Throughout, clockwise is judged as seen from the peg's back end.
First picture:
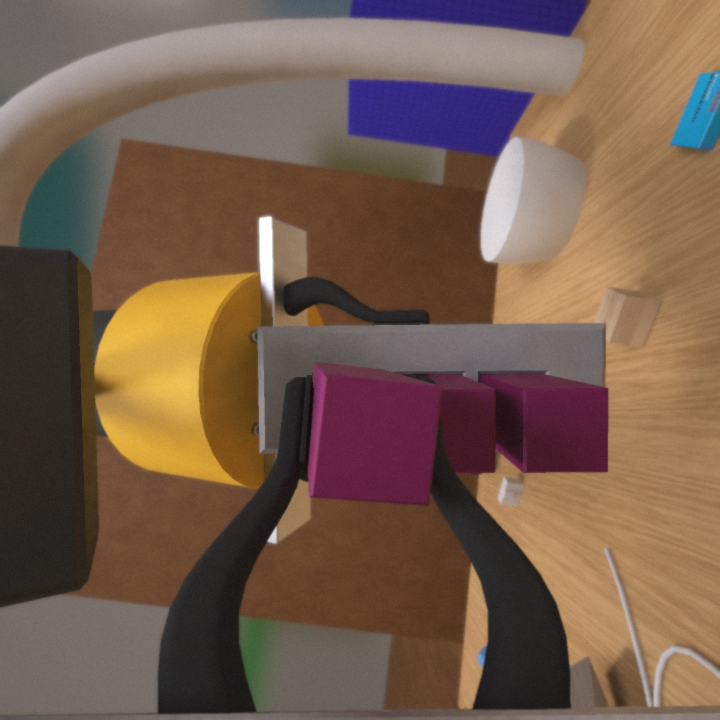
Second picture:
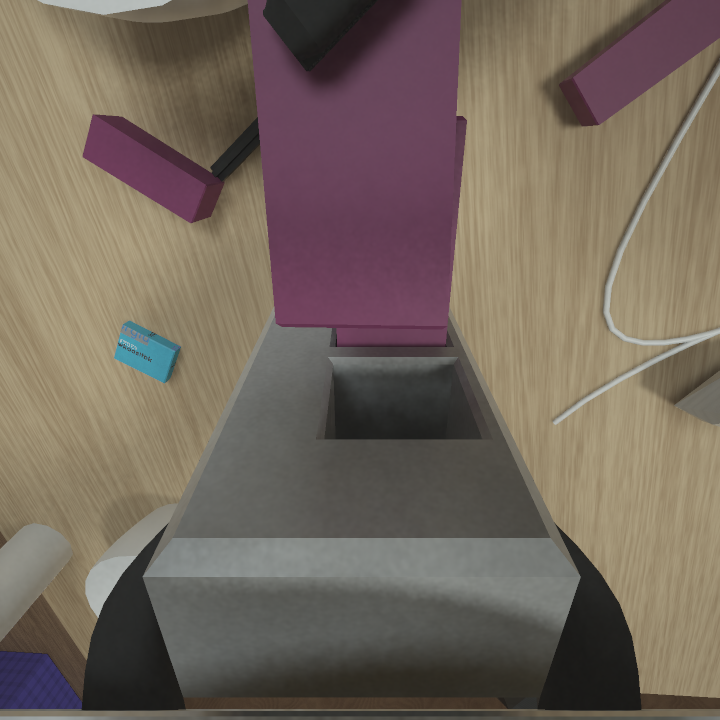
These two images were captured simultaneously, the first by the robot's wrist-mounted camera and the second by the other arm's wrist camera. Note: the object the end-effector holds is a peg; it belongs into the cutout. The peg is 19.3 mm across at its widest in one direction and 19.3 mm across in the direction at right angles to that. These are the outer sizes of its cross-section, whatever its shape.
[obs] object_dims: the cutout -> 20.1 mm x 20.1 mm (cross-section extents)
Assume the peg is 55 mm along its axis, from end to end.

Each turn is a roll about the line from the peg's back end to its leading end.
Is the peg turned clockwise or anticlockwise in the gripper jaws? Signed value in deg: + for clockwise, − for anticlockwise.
+7
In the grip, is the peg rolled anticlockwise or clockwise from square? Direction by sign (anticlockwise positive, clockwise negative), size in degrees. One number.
-7
